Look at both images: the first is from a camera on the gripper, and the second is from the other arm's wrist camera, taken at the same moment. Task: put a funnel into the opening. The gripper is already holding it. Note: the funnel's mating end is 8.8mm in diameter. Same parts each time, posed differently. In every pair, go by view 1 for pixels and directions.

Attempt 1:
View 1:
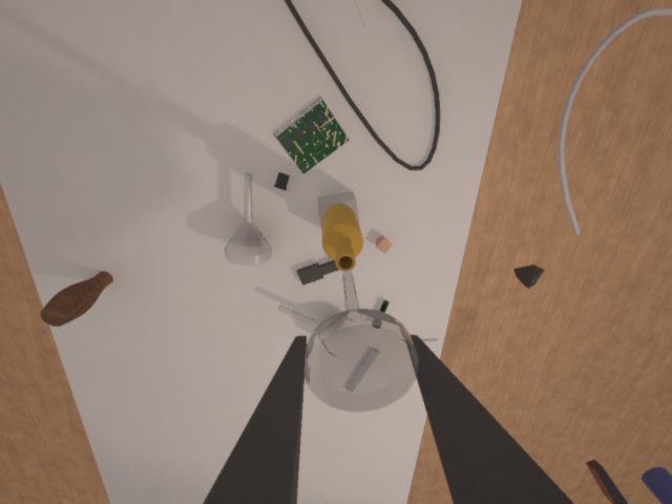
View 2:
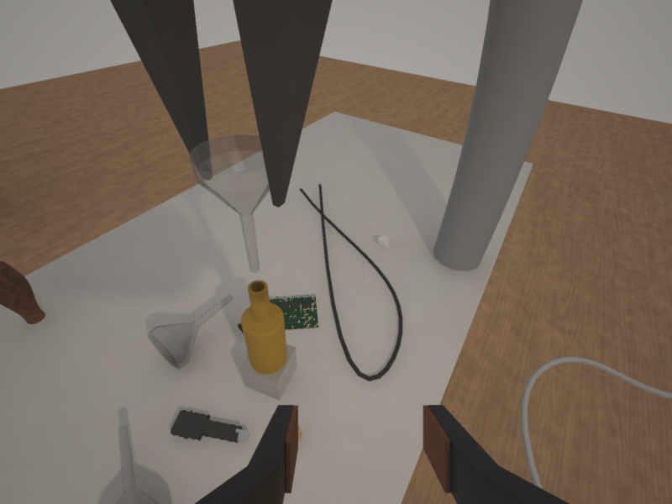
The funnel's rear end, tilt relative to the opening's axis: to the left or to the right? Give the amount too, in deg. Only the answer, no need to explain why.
0.0 degrees

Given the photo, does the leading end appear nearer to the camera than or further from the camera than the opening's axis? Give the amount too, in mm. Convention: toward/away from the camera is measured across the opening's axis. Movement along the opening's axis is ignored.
0.0 mm

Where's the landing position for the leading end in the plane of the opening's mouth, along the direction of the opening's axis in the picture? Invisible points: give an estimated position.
[345, 262]

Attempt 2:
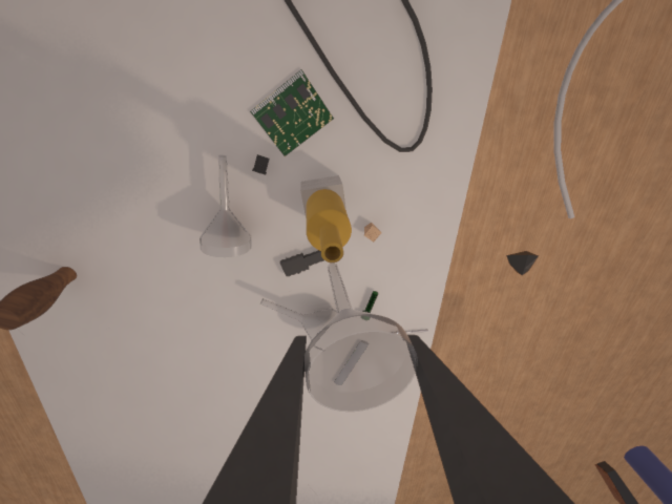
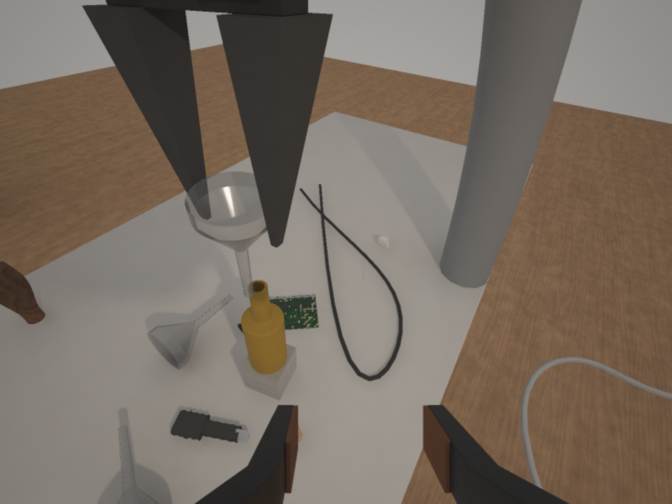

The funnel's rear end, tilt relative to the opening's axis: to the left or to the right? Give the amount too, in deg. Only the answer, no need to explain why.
right, 3.8 degrees

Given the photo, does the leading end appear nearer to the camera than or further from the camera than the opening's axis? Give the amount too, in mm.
further, 9.5 mm

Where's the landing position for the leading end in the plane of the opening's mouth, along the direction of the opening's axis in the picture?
[332, 266]

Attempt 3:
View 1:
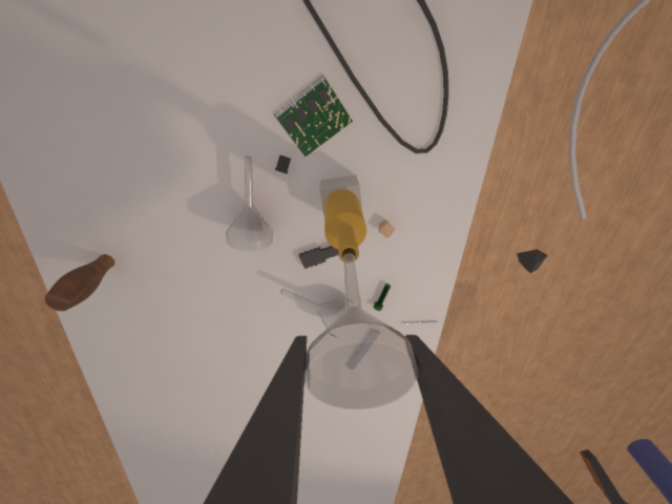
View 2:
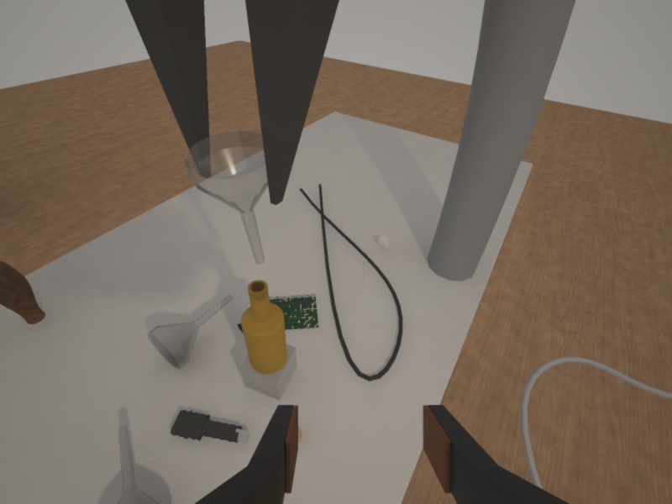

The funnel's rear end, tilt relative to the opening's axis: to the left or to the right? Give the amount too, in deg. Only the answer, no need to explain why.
left, 1.2 degrees

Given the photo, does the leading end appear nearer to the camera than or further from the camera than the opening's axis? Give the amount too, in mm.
nearer, 8.5 mm

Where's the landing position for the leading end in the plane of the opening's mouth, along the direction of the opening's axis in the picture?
[346, 244]

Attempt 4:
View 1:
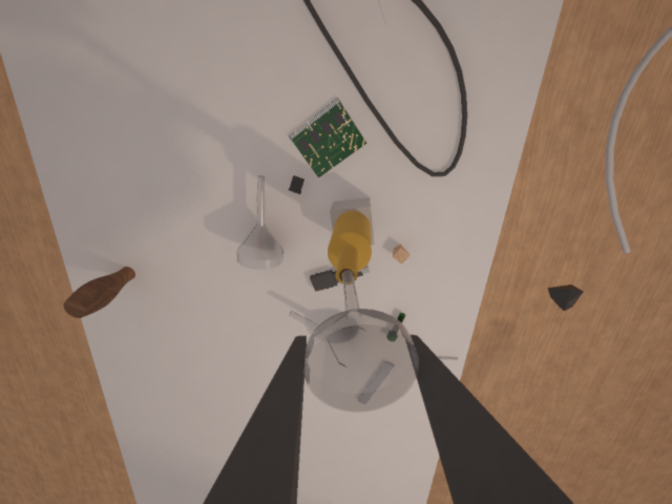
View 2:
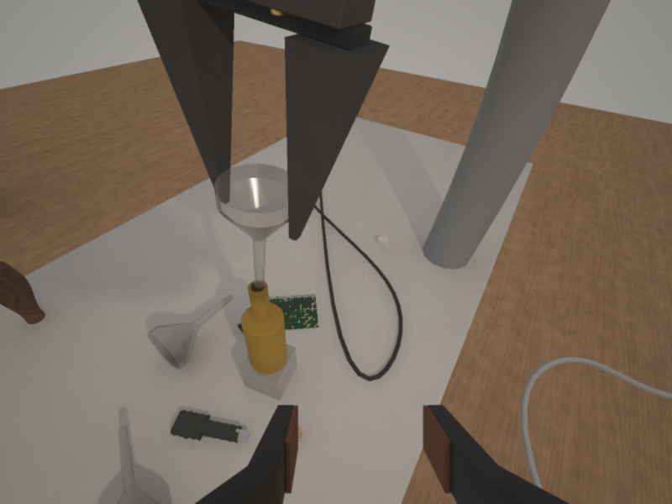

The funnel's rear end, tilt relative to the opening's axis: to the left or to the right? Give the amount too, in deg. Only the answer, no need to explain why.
right, 7.0 degrees

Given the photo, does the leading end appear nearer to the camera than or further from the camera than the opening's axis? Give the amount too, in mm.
nearer, 1.6 mm

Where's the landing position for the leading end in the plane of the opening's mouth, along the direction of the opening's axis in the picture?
[347, 273]

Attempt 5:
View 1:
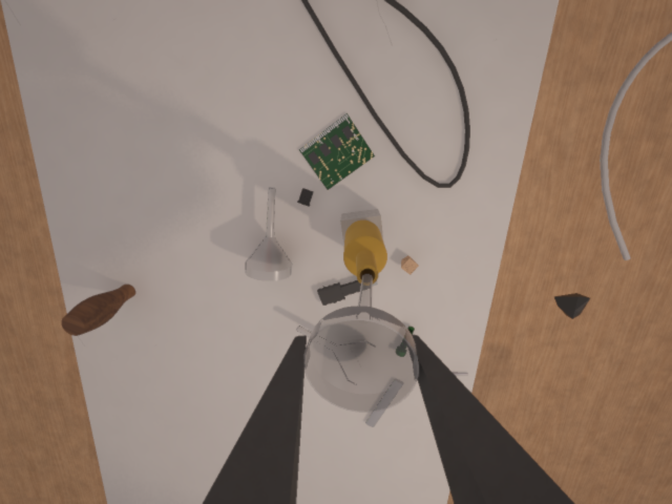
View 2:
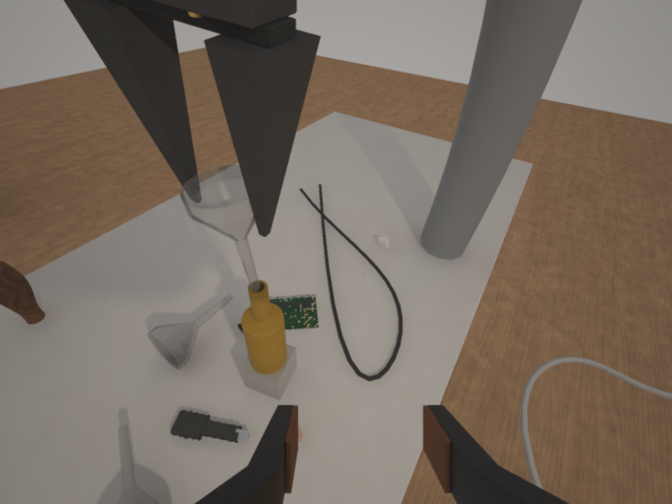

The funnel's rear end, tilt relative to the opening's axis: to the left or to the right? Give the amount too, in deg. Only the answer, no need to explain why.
left, 4.8 degrees

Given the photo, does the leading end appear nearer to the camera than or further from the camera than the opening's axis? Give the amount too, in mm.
further, 1.9 mm

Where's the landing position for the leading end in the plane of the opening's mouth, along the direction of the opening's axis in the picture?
[367, 278]
